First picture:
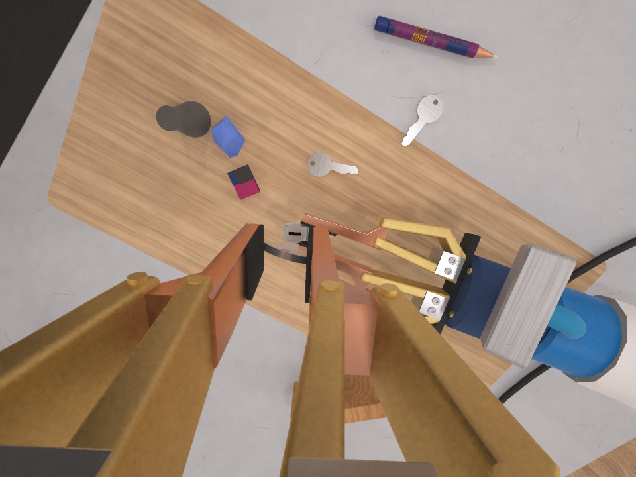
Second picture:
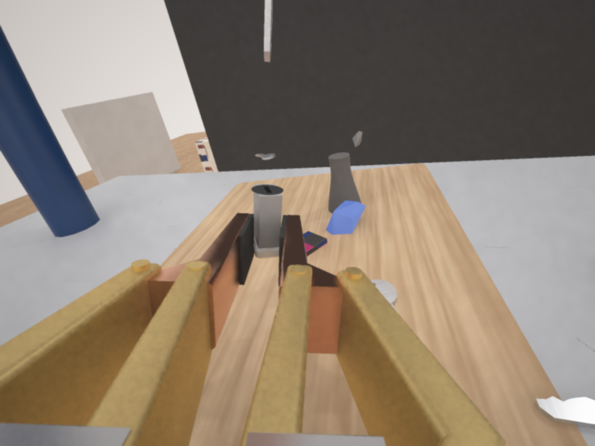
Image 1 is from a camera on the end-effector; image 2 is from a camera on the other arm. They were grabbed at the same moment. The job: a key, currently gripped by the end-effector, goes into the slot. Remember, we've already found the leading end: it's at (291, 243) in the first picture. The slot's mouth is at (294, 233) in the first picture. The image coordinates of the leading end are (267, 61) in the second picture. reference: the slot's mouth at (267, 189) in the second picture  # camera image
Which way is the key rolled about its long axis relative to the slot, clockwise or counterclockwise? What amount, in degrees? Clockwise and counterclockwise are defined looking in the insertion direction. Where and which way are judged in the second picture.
15.8° clockwise
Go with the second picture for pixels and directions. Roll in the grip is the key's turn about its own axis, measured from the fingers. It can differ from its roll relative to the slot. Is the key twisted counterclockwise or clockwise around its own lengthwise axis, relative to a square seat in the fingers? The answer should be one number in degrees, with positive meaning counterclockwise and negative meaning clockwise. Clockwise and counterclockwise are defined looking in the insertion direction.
-15.8
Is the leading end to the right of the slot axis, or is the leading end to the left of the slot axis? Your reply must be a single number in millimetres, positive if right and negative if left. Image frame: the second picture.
-1.6
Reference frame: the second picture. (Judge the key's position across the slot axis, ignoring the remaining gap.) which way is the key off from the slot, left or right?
left
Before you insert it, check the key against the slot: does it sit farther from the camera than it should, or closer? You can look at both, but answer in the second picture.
Closer
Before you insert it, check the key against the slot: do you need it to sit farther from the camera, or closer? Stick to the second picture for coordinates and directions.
Farther
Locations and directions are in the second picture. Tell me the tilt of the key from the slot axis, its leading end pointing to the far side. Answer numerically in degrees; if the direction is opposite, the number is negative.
0.0
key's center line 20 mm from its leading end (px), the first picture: (288, 248)
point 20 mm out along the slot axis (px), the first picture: (292, 235)
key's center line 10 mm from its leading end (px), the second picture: (268, 30)
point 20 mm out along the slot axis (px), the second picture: (269, 145)
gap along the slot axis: 51.5 mm
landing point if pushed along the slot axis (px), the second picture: (263, 191)
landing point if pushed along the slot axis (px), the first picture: (296, 236)
